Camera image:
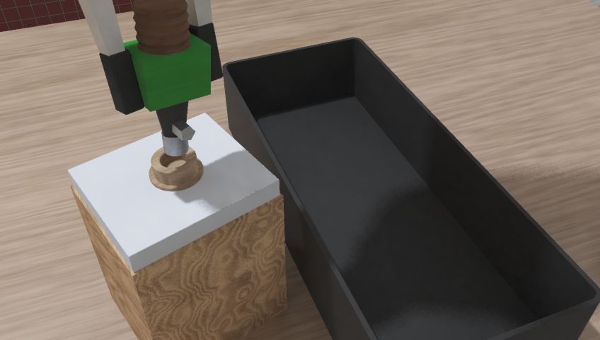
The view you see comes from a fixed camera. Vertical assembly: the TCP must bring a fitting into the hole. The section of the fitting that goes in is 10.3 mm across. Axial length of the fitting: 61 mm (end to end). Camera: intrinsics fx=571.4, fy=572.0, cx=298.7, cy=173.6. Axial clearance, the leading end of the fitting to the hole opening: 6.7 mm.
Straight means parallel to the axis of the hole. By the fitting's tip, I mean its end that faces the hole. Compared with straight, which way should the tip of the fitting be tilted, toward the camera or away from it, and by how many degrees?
Away from the camera, 7°

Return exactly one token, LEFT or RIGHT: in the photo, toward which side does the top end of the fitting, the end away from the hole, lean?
RIGHT

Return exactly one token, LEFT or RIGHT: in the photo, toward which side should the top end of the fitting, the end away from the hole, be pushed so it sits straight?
LEFT

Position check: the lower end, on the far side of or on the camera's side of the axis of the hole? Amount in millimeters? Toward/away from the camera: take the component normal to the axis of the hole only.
3 mm to the camera's side

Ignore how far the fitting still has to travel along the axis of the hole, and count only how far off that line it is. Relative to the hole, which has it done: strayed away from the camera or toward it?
toward

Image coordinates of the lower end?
(176, 149)

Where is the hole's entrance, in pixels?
(173, 158)

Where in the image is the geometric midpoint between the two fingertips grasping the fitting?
(172, 92)

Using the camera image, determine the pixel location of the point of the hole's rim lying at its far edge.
(172, 149)

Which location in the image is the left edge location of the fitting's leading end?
(164, 151)

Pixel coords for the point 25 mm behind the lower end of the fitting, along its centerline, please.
(170, 94)

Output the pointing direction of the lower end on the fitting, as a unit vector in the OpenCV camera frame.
[-0.02, 0.83, 0.56]

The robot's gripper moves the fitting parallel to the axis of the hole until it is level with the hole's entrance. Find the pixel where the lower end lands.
(178, 162)
